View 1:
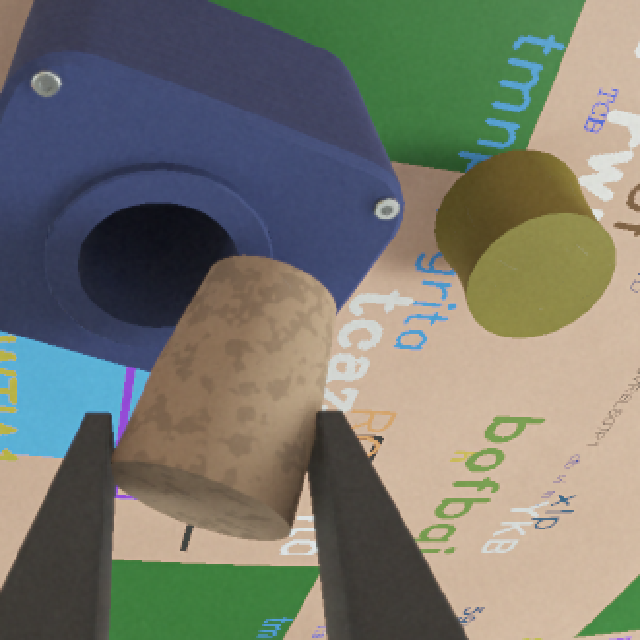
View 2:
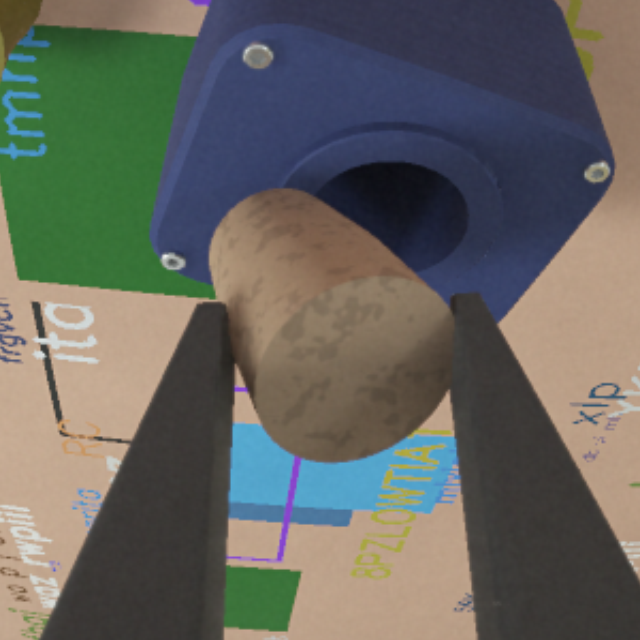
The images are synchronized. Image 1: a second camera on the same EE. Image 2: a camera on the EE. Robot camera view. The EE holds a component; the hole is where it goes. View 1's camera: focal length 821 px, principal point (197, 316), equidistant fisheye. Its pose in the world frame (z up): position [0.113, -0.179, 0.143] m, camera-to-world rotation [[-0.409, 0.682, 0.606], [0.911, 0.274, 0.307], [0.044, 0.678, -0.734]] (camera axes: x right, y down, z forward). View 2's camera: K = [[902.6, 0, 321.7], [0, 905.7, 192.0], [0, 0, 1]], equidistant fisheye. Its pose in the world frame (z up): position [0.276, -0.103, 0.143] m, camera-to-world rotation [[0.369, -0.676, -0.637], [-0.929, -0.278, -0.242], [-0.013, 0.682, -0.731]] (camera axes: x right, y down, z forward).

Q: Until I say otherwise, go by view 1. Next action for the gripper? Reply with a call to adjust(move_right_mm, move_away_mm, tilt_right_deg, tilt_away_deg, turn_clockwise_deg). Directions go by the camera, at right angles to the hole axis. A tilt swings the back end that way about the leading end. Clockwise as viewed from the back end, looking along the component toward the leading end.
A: adjust(-16.9, -2.2, 23, -17, 0)
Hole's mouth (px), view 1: (158, 268)
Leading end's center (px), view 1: (271, 296)
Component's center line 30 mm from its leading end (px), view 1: (207, 476)
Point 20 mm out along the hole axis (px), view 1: (159, 360)
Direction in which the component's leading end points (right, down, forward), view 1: [0.33, -0.83, 0.45]
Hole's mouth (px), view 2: (387, 222)
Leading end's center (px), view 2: (275, 251)
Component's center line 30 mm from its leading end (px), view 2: (348, 356)
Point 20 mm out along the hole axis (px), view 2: (392, 324)
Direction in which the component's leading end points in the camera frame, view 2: [-0.34, -0.37, 0.86]
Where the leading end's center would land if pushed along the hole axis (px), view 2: (277, 221)
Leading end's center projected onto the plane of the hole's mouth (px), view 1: (266, 269)
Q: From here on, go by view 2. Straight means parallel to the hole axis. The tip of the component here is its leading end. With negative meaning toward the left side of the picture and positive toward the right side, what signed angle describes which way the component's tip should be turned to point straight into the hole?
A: +21°
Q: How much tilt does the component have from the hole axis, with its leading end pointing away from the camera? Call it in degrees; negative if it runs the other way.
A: 20
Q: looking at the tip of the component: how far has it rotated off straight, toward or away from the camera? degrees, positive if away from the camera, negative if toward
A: +20°
